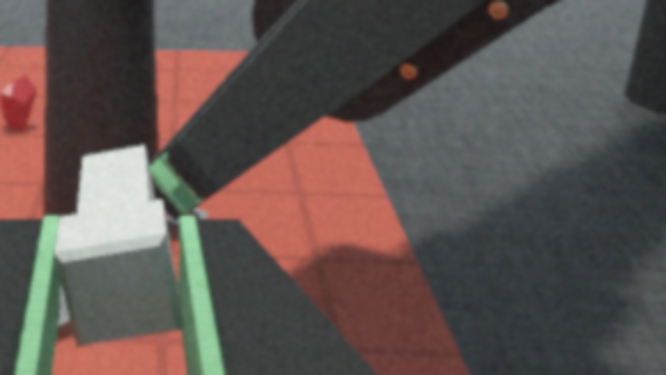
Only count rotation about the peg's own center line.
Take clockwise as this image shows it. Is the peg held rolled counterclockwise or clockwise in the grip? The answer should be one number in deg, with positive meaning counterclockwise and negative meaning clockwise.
11
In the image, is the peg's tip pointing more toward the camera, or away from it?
away
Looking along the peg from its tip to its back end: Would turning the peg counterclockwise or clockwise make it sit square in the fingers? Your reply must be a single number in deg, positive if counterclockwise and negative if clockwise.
11
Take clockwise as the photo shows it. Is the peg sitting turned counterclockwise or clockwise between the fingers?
counterclockwise
